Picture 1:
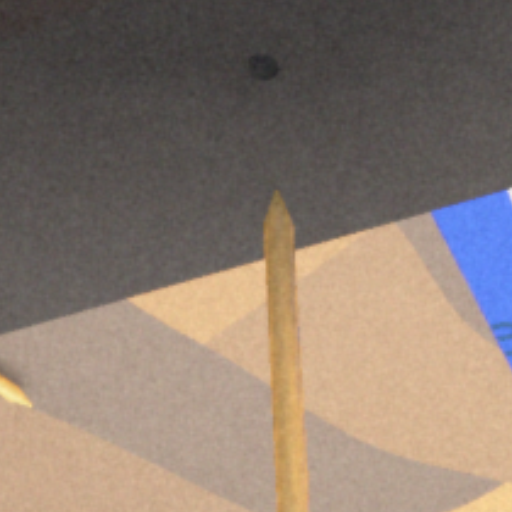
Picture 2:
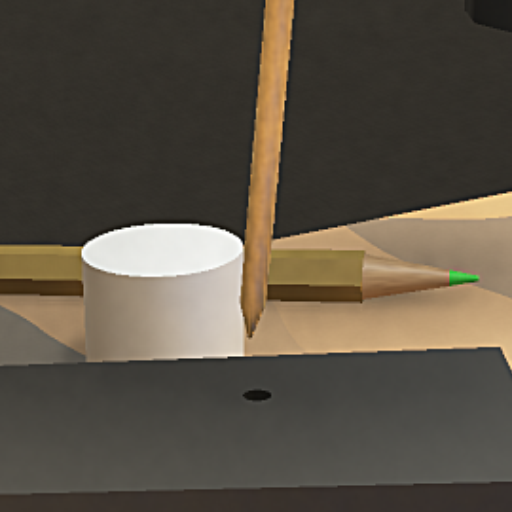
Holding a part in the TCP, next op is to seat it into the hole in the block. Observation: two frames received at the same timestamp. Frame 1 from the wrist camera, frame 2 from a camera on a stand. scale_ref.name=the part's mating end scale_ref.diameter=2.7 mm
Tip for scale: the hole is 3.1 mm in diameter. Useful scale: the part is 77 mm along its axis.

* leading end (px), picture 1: [276, 191]
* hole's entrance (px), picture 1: [262, 67]
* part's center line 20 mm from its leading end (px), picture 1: [285, 364]
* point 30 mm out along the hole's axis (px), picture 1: [239, 320]
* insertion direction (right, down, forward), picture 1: [0.00, -0.86, 0.51]
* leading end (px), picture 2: [249, 337]
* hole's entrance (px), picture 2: [257, 395]
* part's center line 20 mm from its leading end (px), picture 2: [265, 160]
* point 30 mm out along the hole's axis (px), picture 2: [256, 135]
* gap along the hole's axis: 9.5 mm
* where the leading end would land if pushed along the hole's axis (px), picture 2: [250, 418]
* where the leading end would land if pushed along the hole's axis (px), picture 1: [282, 118]

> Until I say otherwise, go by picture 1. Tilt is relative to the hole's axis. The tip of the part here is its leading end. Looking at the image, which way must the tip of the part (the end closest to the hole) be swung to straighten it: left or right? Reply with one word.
right

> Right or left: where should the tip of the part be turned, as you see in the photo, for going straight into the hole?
right

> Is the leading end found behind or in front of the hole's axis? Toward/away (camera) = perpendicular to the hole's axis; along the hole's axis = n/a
behind

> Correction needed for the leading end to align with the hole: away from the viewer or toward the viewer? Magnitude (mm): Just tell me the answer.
toward, 5.9 mm

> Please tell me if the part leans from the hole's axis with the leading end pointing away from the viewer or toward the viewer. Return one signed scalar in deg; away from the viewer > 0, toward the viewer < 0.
0

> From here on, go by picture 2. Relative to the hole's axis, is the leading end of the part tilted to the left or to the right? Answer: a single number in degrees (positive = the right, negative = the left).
-5
